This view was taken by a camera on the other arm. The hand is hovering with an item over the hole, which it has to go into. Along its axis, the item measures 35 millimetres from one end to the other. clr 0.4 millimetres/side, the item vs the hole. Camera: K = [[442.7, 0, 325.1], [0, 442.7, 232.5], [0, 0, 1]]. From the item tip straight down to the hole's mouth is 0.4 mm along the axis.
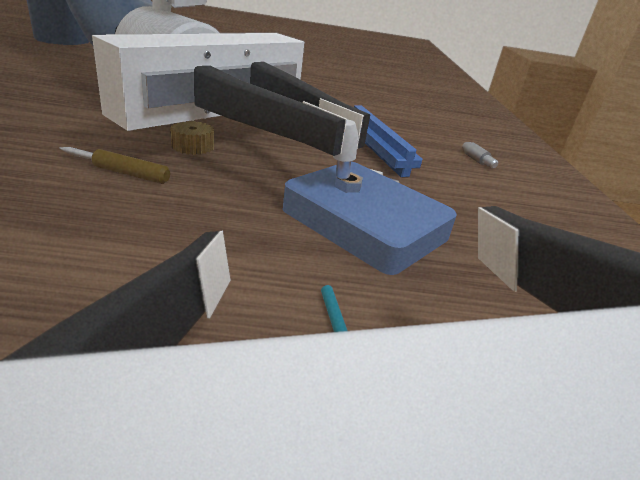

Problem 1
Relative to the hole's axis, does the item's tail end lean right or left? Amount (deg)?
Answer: left, 4°
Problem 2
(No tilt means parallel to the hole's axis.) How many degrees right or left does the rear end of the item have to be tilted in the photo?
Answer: 4° right.
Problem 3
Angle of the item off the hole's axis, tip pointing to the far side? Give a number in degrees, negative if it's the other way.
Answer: 3
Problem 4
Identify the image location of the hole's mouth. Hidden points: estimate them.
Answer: [349, 177]
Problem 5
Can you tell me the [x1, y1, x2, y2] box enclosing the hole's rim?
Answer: [342, 174, 357, 181]
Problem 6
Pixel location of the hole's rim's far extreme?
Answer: [350, 174]
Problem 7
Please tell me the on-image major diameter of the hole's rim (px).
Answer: 15 px
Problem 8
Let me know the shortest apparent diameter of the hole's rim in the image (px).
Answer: 6 px
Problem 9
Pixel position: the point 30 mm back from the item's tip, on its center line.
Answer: [346, 131]
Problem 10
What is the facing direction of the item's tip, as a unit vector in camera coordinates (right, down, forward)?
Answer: [-0.06, 0.82, 0.57]
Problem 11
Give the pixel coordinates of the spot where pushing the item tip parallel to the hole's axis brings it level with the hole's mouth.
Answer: [342, 177]
